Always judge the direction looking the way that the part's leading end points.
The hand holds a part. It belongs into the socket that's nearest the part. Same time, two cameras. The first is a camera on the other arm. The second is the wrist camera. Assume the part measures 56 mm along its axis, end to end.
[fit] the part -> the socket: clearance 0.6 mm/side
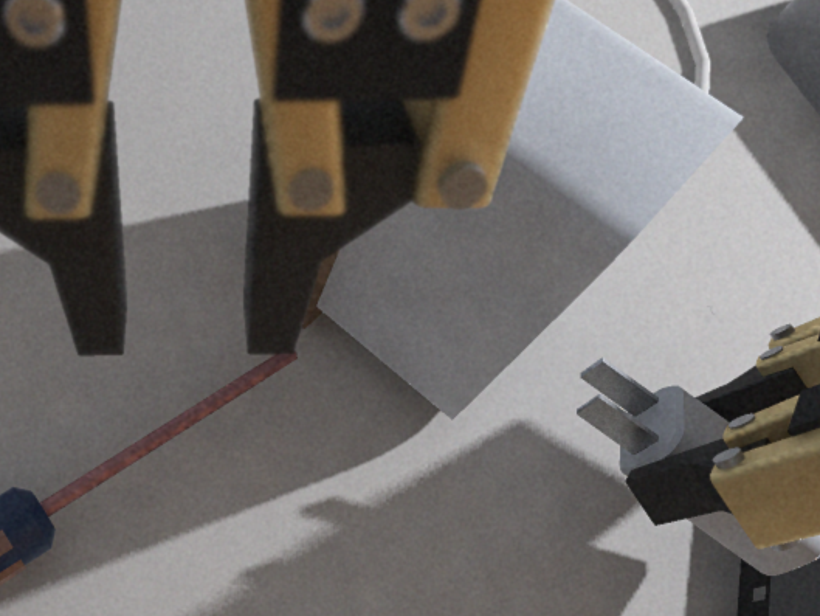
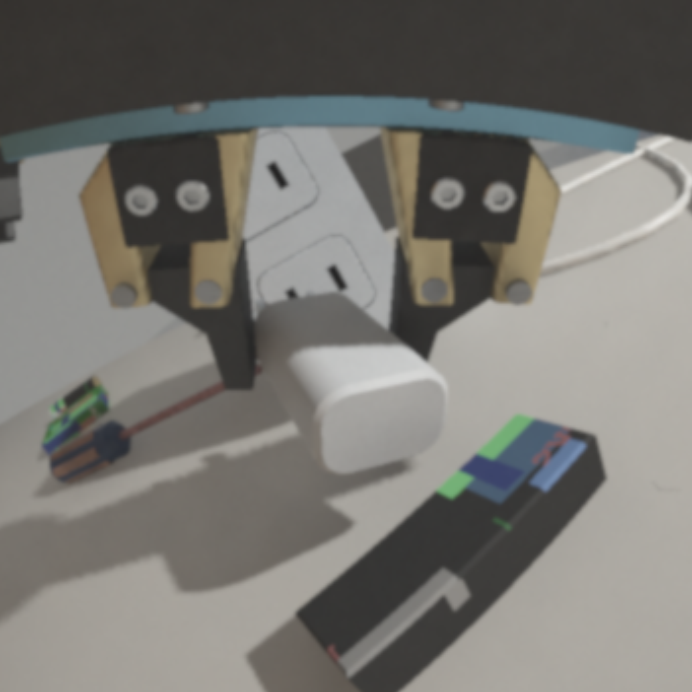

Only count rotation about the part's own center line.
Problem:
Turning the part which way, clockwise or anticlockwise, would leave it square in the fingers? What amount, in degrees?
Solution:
2° clockwise
